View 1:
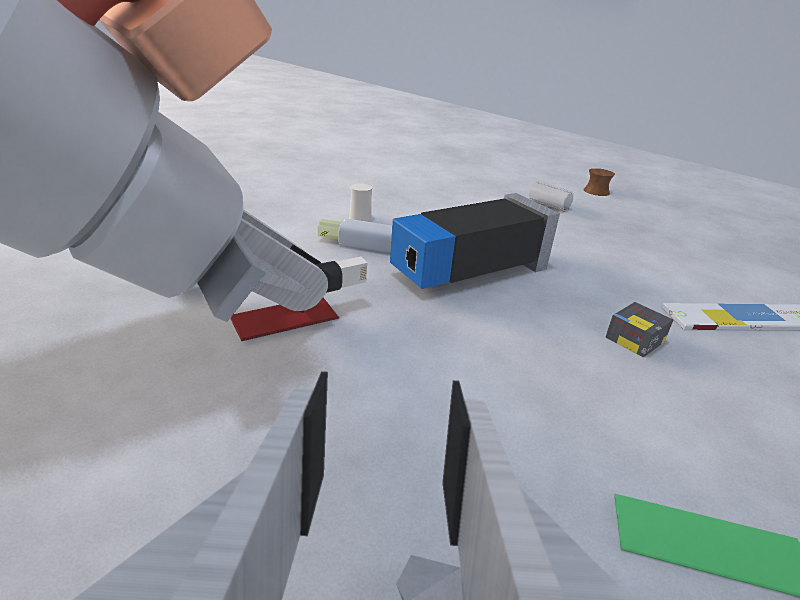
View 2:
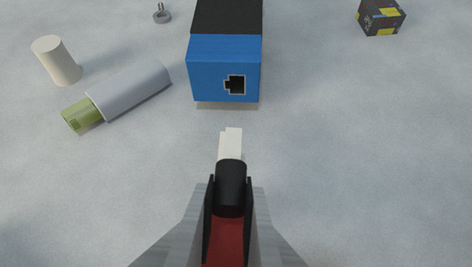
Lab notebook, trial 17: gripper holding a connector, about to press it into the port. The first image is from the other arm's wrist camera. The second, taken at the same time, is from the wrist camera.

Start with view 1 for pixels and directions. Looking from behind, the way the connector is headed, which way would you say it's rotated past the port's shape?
Clockwise.
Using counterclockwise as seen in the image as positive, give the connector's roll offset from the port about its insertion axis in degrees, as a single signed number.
-4
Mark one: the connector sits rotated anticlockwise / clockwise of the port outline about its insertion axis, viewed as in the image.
clockwise
